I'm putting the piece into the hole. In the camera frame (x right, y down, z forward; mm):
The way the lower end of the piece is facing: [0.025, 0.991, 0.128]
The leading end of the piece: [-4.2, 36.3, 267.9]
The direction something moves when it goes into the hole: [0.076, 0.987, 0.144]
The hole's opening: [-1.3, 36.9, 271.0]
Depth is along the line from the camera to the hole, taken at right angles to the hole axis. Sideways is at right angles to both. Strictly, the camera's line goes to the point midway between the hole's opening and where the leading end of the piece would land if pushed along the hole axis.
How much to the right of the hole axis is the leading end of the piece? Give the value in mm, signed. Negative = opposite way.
-3

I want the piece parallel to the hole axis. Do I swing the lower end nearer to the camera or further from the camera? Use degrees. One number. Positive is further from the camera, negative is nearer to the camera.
1

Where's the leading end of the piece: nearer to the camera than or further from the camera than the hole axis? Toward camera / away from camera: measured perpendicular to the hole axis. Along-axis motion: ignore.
Nearer

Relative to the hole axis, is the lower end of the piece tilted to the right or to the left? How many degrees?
3° left
